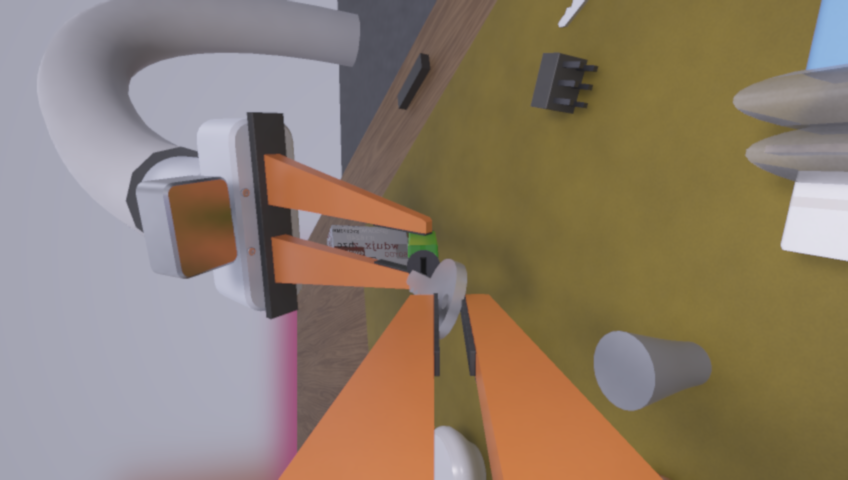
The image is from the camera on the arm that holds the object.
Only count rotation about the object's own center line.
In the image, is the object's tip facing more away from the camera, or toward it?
Away
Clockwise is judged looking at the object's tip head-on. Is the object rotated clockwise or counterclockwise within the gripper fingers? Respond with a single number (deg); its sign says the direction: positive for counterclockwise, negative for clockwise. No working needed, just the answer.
+20.6
